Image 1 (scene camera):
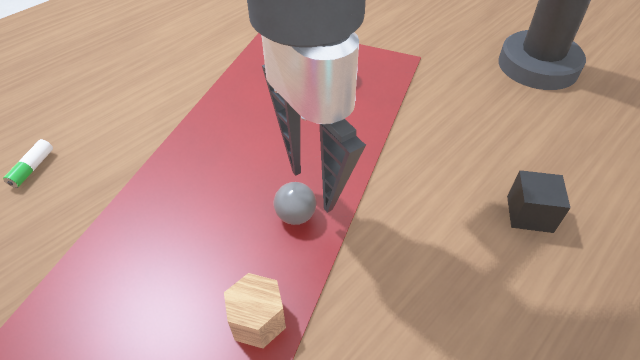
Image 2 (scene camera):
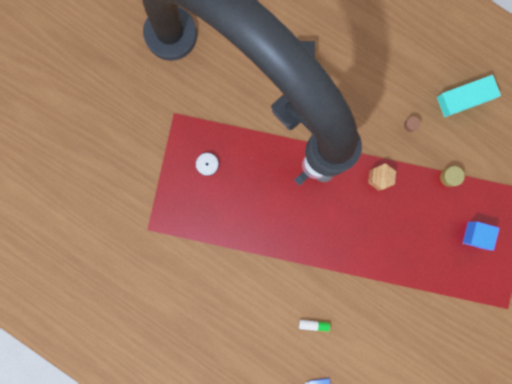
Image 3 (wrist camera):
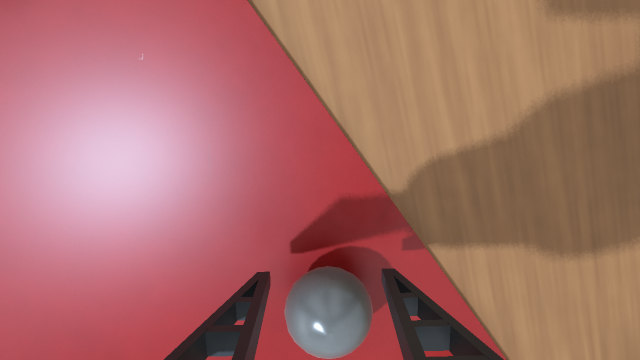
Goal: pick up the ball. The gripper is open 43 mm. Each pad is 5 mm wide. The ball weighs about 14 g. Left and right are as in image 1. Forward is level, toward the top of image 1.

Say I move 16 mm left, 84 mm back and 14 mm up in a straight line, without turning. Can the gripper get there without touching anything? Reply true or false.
false
